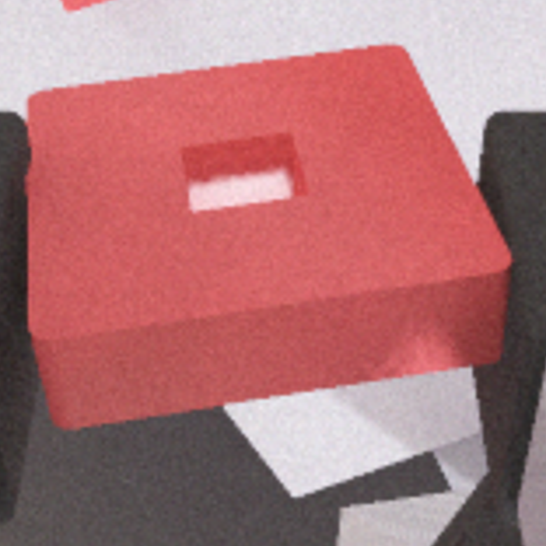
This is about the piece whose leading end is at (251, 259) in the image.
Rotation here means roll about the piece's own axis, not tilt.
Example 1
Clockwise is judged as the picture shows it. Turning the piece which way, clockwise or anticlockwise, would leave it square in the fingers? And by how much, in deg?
clockwise, 9°
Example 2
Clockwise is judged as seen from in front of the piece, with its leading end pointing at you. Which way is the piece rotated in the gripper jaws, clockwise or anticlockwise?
clockwise
